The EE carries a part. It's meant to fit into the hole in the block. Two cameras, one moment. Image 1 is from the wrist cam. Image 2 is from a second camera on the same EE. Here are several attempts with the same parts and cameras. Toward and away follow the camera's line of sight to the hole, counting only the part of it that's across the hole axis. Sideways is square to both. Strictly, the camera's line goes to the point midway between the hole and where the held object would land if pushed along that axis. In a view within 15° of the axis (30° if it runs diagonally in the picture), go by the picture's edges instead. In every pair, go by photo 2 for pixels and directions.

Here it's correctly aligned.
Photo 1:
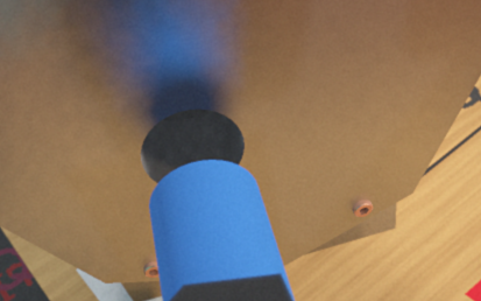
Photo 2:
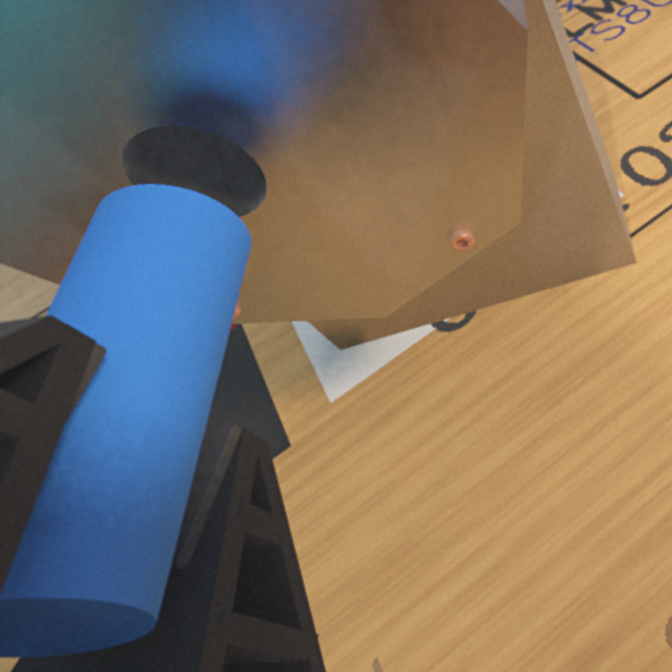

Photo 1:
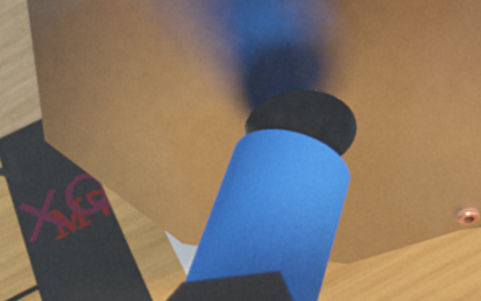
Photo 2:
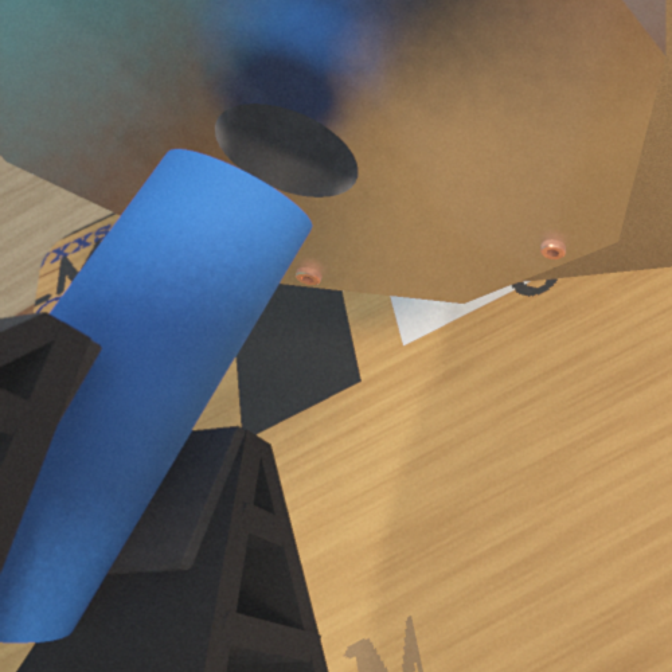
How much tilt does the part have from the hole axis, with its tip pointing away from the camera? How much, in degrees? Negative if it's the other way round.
-17
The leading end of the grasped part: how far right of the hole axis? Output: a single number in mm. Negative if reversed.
-3.1
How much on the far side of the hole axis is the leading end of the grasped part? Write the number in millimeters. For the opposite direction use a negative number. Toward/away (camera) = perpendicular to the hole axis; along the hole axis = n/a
-0.5
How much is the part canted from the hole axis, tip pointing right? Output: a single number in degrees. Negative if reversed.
7

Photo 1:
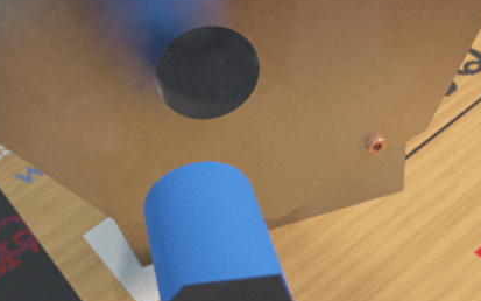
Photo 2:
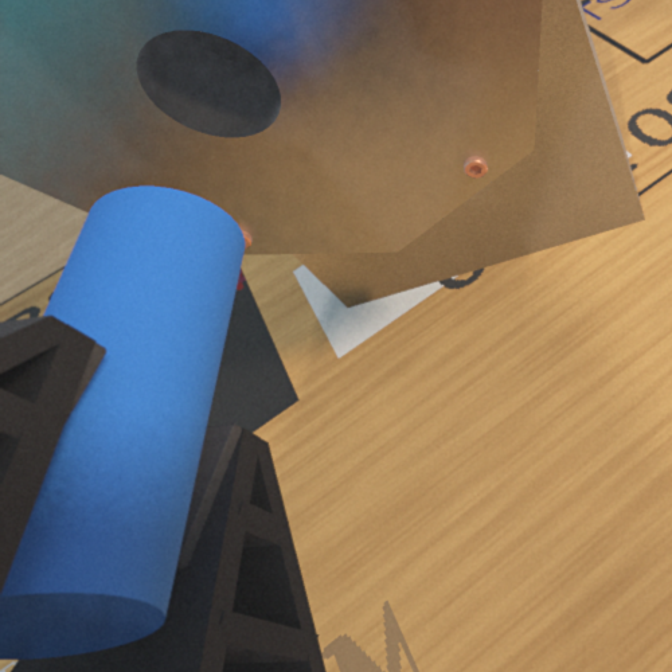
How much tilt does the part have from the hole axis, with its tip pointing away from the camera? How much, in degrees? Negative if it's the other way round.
2
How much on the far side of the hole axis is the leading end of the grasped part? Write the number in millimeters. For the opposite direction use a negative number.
10.6
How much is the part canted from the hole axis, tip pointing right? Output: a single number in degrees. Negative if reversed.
-1

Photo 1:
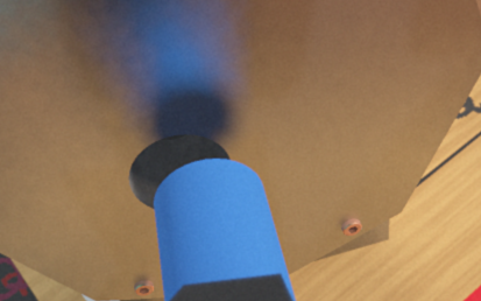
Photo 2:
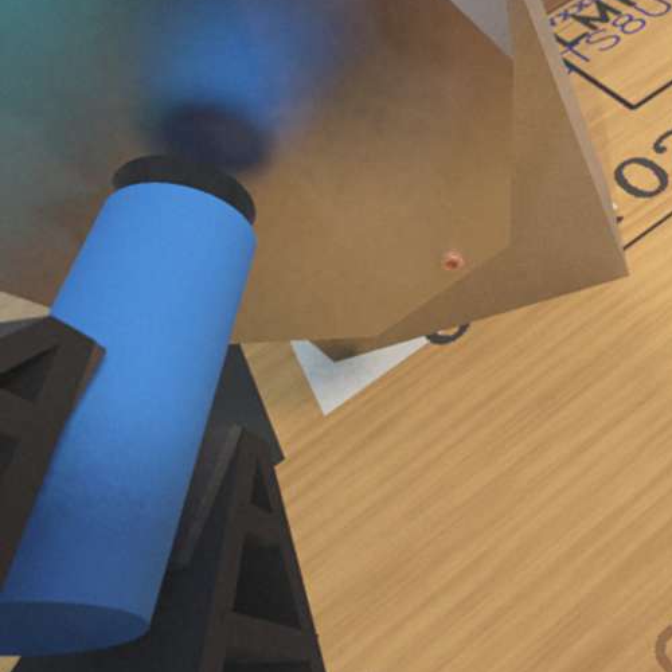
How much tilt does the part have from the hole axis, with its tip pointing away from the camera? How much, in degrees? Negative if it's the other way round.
-1
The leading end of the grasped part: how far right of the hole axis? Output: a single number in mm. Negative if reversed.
0.7
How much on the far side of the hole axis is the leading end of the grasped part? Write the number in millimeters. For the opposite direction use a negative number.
-4.7
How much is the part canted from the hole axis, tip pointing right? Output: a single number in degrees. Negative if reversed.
1

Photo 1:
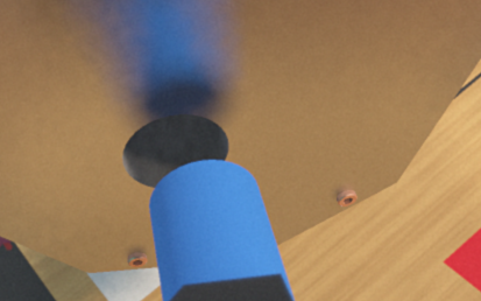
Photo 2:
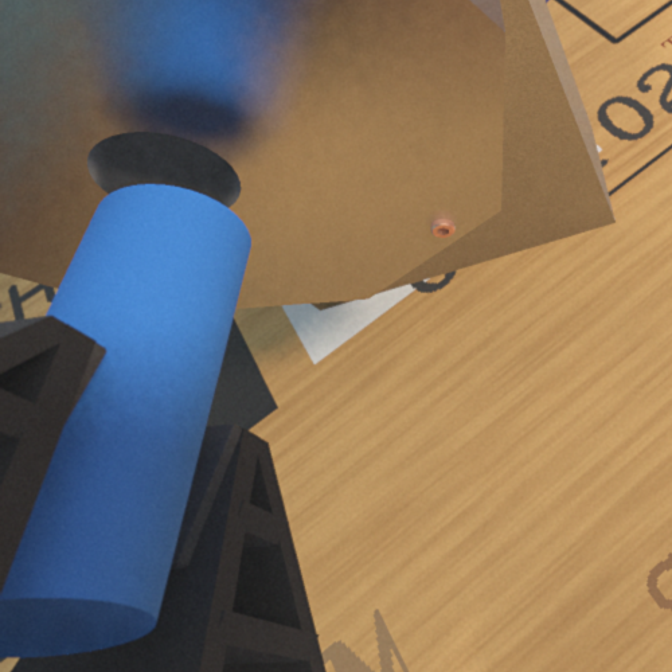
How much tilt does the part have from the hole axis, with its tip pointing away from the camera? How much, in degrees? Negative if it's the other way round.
5
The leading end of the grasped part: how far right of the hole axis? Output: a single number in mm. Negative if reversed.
2.3
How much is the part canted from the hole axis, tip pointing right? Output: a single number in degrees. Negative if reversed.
5
